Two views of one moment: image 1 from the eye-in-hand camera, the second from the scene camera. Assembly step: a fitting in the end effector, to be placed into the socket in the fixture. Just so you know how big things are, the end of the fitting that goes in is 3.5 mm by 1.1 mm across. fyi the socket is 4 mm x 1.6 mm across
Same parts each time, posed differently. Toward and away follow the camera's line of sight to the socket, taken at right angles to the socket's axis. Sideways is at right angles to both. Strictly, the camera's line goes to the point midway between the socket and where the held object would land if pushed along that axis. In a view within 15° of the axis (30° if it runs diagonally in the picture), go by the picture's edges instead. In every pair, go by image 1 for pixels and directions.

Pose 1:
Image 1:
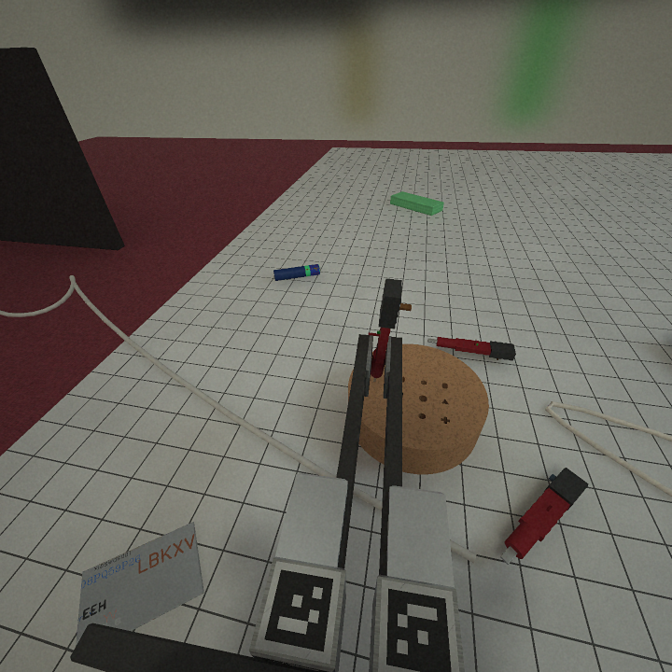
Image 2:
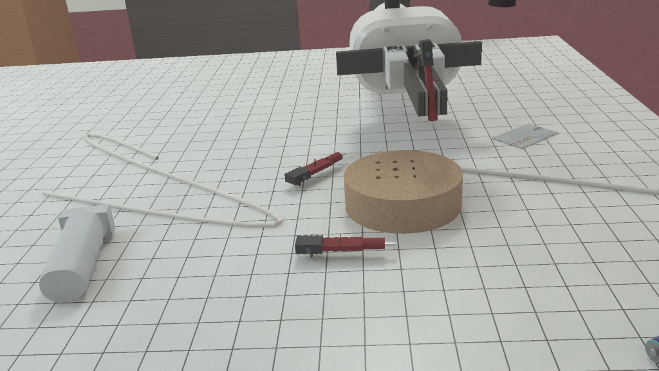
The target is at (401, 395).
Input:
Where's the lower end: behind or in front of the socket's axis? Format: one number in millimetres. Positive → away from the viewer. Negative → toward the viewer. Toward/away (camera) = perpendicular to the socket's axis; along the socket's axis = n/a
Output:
-11.4

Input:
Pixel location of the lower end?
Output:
(374, 379)

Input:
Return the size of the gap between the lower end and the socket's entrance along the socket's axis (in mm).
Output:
21.8

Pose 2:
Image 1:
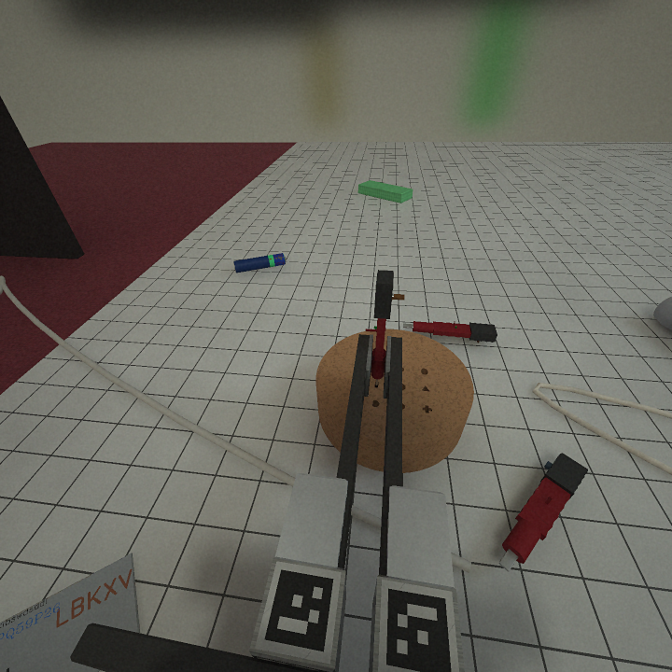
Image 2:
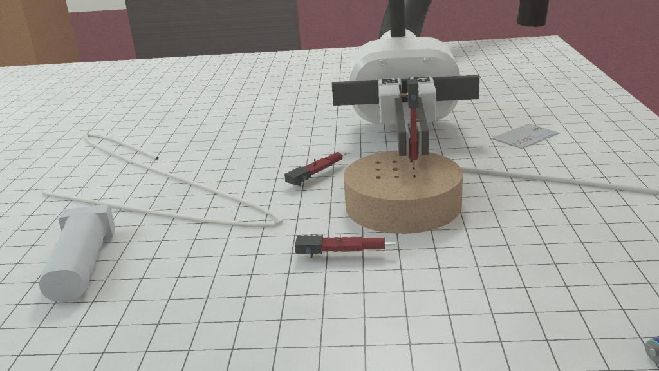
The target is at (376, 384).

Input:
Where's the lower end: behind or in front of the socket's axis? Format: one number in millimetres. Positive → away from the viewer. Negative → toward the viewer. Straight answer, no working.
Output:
0.0

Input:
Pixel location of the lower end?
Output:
(376, 382)

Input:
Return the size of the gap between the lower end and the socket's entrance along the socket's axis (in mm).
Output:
1.2

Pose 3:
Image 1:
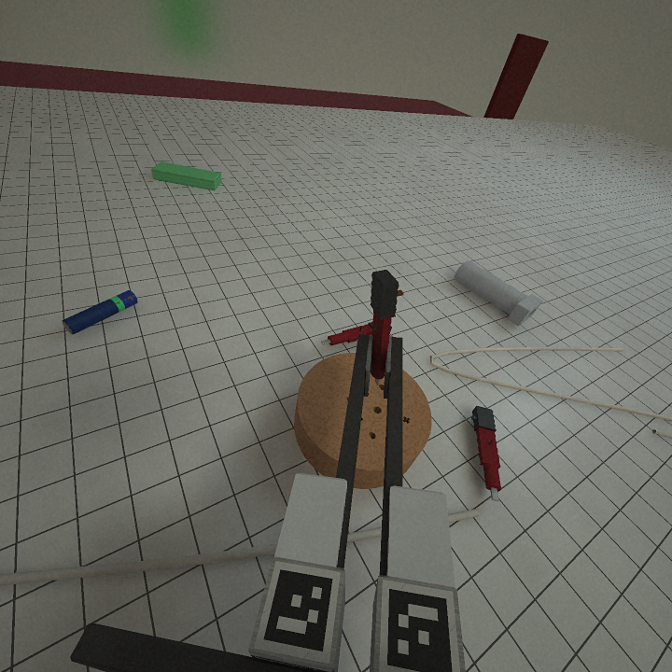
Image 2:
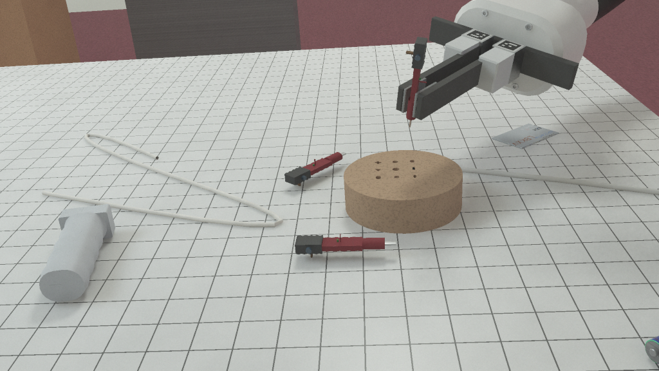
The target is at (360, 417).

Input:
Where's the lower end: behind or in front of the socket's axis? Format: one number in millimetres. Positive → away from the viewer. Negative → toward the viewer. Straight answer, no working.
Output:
1.6

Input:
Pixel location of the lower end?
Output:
(376, 382)

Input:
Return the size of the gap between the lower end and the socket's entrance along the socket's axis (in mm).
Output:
29.2

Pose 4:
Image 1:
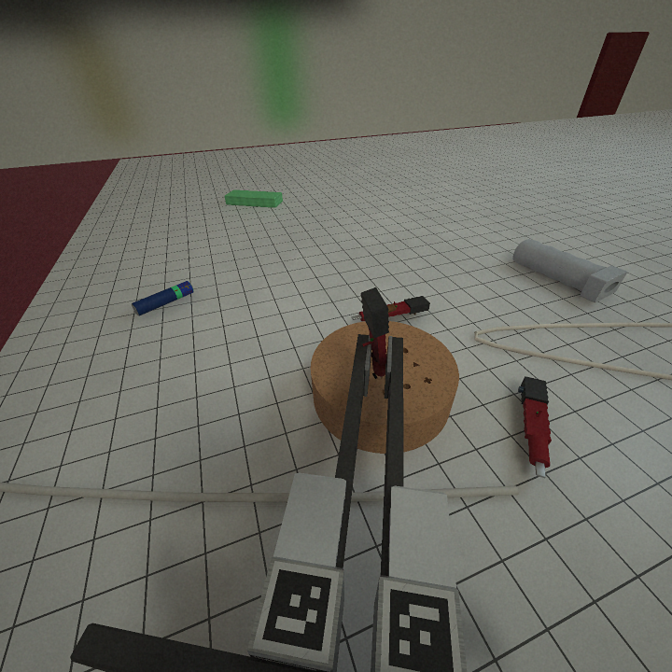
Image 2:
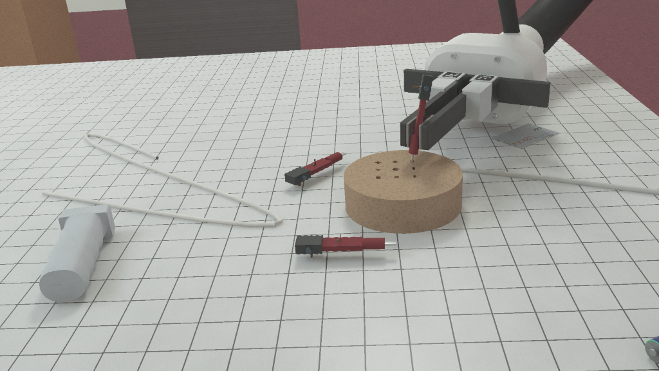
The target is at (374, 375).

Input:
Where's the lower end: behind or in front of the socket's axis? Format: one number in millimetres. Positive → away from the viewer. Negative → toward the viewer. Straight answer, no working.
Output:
-2.2

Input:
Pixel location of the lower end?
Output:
(380, 375)

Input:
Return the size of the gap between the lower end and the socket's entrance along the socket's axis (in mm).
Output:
2.6
